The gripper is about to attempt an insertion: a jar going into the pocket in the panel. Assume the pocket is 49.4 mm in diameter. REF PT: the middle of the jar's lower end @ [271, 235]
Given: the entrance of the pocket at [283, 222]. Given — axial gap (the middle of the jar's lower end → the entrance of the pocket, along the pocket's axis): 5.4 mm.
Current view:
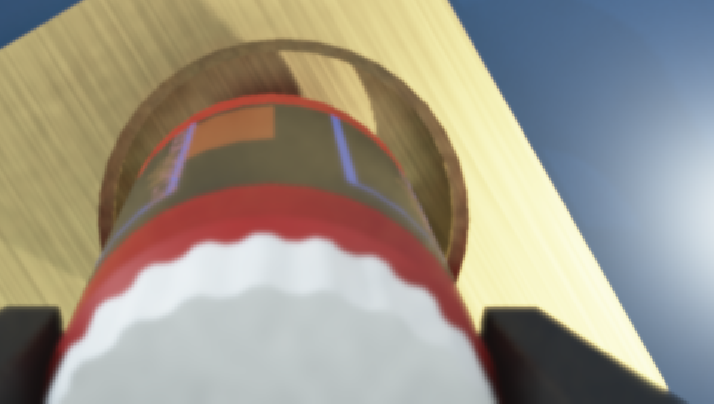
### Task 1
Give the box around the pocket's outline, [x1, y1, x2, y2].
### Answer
[113, 54, 454, 384]

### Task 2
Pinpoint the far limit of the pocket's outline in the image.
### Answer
[286, 385]

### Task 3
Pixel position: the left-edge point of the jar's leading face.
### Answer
[140, 237]

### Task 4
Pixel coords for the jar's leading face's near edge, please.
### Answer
[269, 105]

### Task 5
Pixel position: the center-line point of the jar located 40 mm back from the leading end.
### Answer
[271, 351]

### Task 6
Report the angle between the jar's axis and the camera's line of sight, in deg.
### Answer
17.3°

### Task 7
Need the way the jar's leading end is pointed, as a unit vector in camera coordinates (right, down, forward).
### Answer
[0.00, -0.14, 0.99]

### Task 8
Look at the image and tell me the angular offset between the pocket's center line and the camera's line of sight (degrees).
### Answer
16.7°

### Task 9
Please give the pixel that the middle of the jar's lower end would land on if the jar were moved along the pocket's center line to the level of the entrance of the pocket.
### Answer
[271, 223]

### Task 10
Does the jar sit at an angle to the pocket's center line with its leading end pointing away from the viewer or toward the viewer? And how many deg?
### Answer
Away, 0.1°

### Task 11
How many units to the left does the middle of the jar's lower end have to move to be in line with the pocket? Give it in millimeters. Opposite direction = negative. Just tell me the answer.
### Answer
-2
